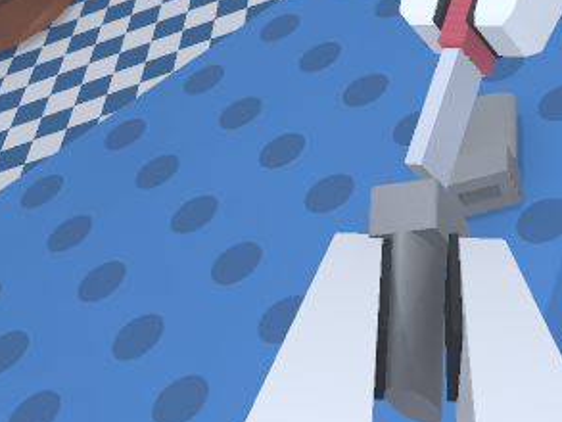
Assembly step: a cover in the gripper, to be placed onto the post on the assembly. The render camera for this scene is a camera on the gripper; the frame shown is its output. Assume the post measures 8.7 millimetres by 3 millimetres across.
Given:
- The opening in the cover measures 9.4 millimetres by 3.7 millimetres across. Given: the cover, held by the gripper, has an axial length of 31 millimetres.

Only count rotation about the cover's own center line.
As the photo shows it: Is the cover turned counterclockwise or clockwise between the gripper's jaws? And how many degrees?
counterclockwise, 21 deg
